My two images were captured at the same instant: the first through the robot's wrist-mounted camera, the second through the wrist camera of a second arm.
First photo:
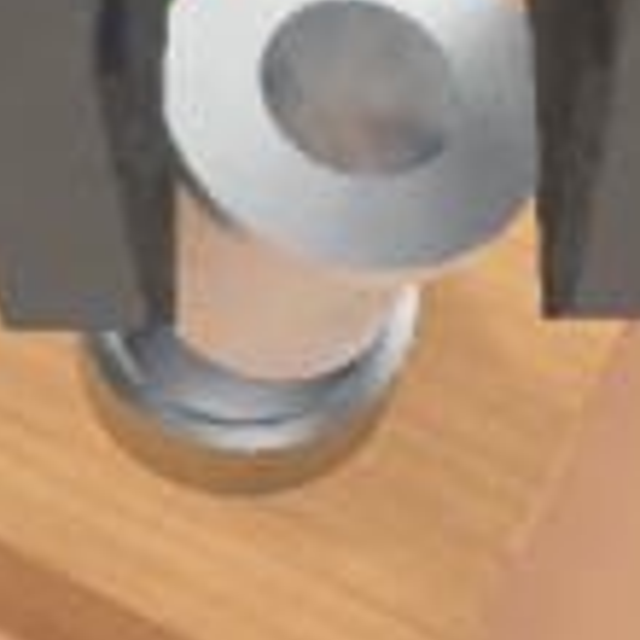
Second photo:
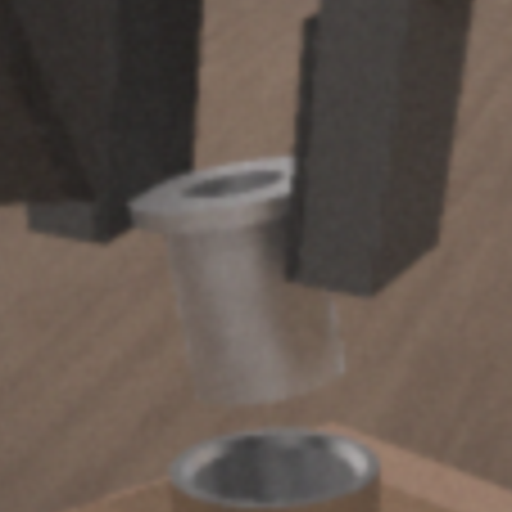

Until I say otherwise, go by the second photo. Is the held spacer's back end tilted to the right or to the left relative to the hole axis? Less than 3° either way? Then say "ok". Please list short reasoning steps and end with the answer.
Bottom at (270, 379)
20 mm back along its center line: (233, 184)
If it were straight, that would be at (264, 184)
The difference has a component of 30.8 px to the left
At about 10.44 px/mm, that's 30.8 / 10.44 = 3.0 mm
Its back end leans asin(3.0 / 20) = 9° that way, so its bottom points to the right
Answer: left
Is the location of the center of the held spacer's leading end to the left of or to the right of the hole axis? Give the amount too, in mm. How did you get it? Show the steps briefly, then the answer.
Bottom at (270, 379), hole at (275, 466)
Gap along the axis ≈ 8.4 mm
Pushed straight in, it lands at (273, 458)
Its miss has a component of 1.8 px to the left
Scale that way ≈ 10.17 px/mm
Offset = 1.8 / 10.17 = 0.2 mm
Answer: left, 0.2 mm
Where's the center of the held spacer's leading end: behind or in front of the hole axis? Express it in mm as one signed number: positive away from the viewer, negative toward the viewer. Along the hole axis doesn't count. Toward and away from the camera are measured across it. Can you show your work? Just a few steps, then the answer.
The second photo: bottom at (270, 379), hole at (275, 466)
The first photo: bottom at (271, 257), hole at (245, 289)
Let g be the gap along the axis, d the offset away from the second photo's camera, and s the offset to the right in the second photo
s ≈ -0.2 mm
In the second photo it looks 8.6 mm out along the axis: 0.93 g + 0.37 d = 8.6
In the first photo it looks 1.9 mm out along the axis: 0.42 g - 0.78 d - 0.46 s = 1.9
Solving: g = 8.4 mm, d = 2.2 mm
Answer: 2.2
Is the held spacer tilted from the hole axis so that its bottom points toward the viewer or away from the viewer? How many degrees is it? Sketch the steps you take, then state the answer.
If it were straight, the held spacer would be seen about 70° from end-on
It's seen about 74° from end-on
Its back end leans 74 - 70 = 4° away from the viewer, so its bottom points toward the viewer
Answer: toward, 4°
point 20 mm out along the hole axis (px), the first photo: (265, 132)
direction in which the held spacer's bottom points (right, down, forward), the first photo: [-0.24, 0.40, 0.88]
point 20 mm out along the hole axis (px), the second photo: (268, 273)
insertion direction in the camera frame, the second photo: [0.01, 0.97, 0.26]
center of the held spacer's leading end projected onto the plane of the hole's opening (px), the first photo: (262, 317)
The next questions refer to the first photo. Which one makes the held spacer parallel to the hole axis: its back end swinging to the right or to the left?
left
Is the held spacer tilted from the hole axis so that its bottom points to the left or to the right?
left
